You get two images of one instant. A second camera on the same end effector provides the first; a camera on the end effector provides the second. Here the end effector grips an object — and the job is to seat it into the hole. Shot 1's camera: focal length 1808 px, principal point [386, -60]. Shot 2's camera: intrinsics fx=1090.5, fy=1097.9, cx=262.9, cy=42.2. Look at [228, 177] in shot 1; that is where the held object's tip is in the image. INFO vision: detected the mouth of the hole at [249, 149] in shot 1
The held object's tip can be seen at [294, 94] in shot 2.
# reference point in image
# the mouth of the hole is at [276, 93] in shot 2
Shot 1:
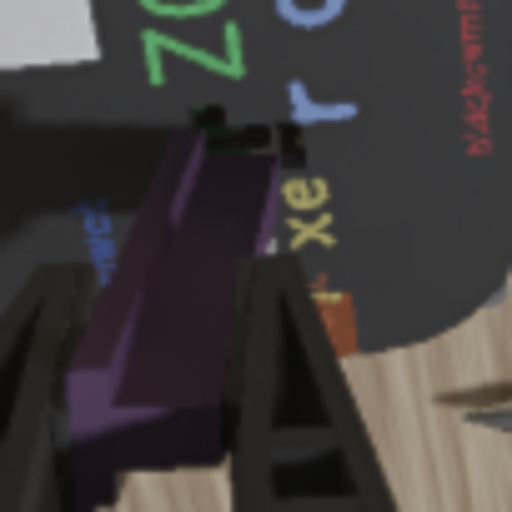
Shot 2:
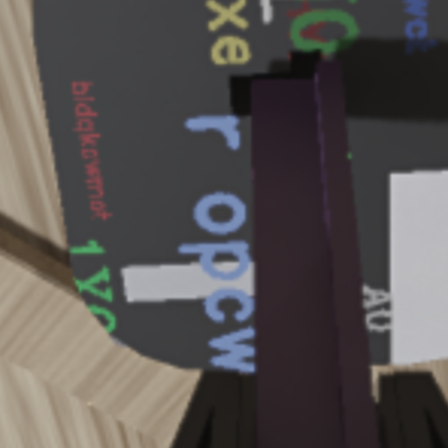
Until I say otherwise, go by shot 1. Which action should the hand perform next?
Swing the object's back end 3° to the right and 16° away from the viewer, pivoting on its leading end. Turn it 4° anticlockwise, as seen from its back end. Move the object 1.9 mm to the right and 1.8 mm toward the viewer. Then guide it straight in.
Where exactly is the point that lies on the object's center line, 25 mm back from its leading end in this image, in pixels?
[202, 260]
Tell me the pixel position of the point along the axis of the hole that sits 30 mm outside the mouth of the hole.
[233, 329]
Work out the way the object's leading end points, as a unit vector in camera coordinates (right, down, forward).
[0.01, -0.17, 0.99]
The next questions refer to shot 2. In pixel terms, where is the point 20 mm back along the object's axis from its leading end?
[301, 227]
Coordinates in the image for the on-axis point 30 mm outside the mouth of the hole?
[279, 241]
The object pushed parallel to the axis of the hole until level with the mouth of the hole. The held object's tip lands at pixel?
[294, 82]
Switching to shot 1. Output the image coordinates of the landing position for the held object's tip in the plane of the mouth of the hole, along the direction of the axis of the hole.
[229, 162]
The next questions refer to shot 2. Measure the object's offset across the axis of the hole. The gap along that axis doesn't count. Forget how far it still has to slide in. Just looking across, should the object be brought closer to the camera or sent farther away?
farther away
